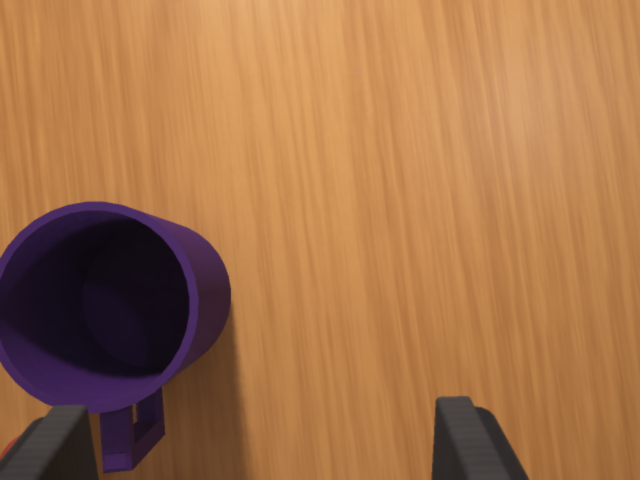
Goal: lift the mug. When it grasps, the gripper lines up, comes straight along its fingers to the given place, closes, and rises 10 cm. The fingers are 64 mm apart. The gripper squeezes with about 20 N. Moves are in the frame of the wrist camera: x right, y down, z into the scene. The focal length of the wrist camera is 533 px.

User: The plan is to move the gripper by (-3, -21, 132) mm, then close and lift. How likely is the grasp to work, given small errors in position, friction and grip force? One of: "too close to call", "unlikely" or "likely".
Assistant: unlikely

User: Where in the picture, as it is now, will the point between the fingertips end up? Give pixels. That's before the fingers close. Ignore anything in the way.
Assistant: (290, 284)

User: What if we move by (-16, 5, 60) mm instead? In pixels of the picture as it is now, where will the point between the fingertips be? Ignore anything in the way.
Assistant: (232, 390)
